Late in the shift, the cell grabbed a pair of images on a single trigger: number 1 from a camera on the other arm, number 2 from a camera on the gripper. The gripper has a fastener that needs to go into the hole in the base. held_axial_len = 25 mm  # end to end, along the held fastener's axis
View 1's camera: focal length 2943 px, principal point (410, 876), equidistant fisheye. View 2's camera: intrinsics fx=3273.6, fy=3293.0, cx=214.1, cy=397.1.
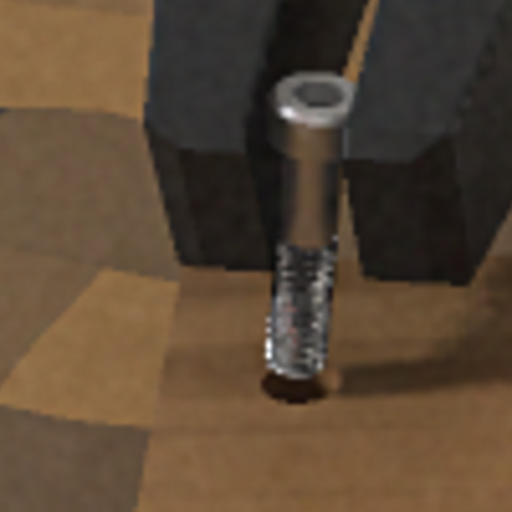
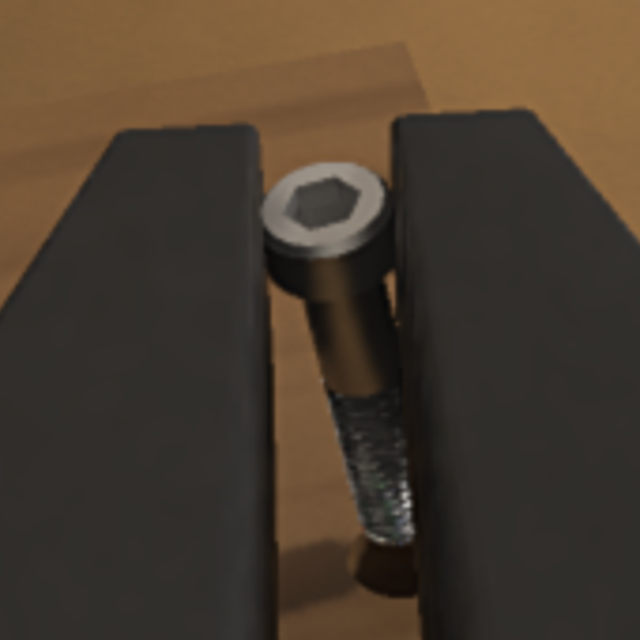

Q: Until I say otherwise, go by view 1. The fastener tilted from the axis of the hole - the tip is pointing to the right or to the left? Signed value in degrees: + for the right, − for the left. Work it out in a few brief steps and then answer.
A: Tip at (296, 361)
20 mm back along its center line: (314, 150)
If it were straight, that would be at (278, 145)
The difference has a component of 36.0 px to the right
At about 12.99 px/mm, that's 36.0 / 12.99 = 2.8 mm
Its top leans asin(2.8 / 20) = 8° that way, so its tip points to the left
So: -8
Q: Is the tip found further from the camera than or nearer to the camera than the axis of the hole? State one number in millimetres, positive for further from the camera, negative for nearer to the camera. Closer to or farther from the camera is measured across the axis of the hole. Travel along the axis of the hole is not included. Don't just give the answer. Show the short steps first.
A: View 1: tip at (296, 361), hole at (301, 381)
View 2: tip at (399, 516), hole at (401, 558)
Let g be the gap along the axis, d the offset away from view 1's camera, and s the offset to the right in view 1
s ≈ -0.3 mm
In view 1 it looks 1.7 mm out along the axis: 0.84 g + 0.54 d = 1.7
In view 2 it looks 2.5 mm out along the axis: 0.68 g - 0.69 d - 0.23 s = 2.5
Solving: g = 2.6 mm, d = -0.9 mm
So: -0.9
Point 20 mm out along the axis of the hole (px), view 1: (283, 168)
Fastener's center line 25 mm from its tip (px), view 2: (322, 203)
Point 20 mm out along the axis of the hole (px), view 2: (393, 312)
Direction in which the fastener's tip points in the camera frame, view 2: [0.21, 0.70, 0.68]
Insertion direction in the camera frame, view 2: [0.06, 0.72, 0.69]
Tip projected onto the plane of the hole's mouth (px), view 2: (400, 546)
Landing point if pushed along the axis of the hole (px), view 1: (298, 388)
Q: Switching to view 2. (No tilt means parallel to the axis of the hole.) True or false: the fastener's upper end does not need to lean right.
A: false
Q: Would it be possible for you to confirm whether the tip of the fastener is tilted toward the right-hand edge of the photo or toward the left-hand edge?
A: It is tilted toward the right-hand edge.
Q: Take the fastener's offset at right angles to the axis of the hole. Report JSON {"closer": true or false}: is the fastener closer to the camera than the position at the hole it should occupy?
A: {"closer": false}
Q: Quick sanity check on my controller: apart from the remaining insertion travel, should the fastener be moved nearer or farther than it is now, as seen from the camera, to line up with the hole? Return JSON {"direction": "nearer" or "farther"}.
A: {"direction": "nearer"}
